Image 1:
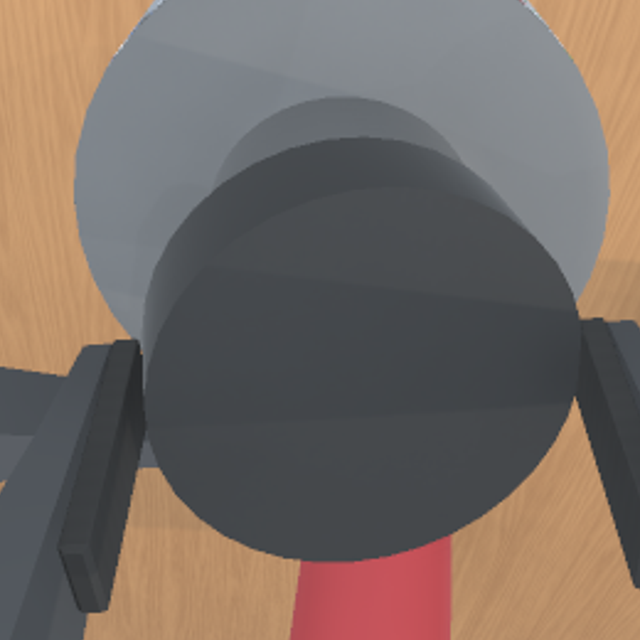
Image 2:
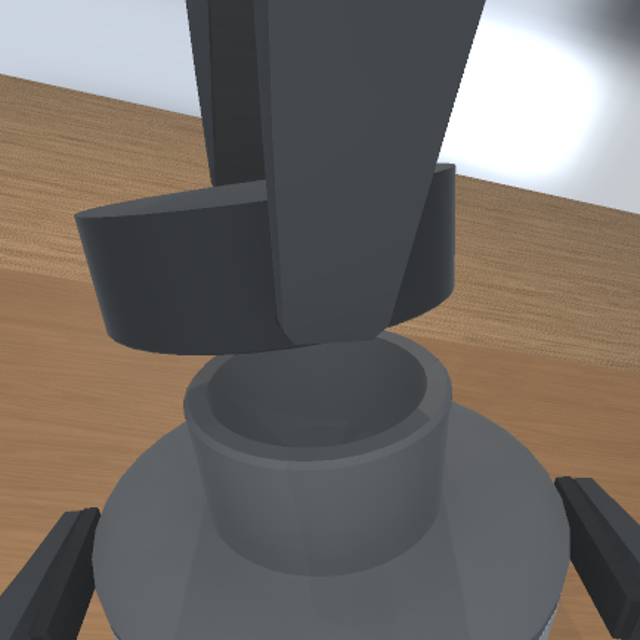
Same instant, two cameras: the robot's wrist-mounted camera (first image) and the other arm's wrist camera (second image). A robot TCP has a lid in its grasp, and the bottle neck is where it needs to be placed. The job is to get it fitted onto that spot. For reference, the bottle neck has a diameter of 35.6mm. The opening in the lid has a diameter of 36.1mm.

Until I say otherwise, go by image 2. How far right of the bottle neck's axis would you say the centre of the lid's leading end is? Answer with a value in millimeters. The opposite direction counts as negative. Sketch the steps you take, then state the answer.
Leading end at (279, 299), bottle neck at (315, 380)
Gap along the axis ≈ 11.9 mm
Pushed straight on, it lands at (288, 385)
Its miss has a component of 27.1 px left
Scale that way ≈ 7.54 px/mm
Offset = 27.1 / 7.54 = 3.6 mm
Answer: -3.6

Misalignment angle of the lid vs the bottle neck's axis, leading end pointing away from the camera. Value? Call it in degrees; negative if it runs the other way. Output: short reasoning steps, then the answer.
If it were straight, the lid would be seen about 67° from end-on
It's seen about 78° from end-on
Its rear end leans 78 - 67 = 11° away from the camera, so its leading end points towards the camera
Answer: -11
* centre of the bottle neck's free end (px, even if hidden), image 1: (344, 298)
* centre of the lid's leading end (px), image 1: (345, 325)
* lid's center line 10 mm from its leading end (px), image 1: (366, 380)
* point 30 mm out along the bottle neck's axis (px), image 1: (348, 469)
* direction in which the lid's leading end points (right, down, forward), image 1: [-0.20, -0.46, 0.87]
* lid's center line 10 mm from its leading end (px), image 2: (267, 209)
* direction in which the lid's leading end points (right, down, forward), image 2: [0.12, 0.87, 0.48]
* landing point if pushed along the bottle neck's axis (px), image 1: (344, 269)

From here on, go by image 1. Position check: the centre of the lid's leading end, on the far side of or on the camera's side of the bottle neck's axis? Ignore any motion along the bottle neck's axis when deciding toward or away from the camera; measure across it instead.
camera's side

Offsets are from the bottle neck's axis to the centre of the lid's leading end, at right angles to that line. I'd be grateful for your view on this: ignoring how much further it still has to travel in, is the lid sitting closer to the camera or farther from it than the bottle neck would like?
closer
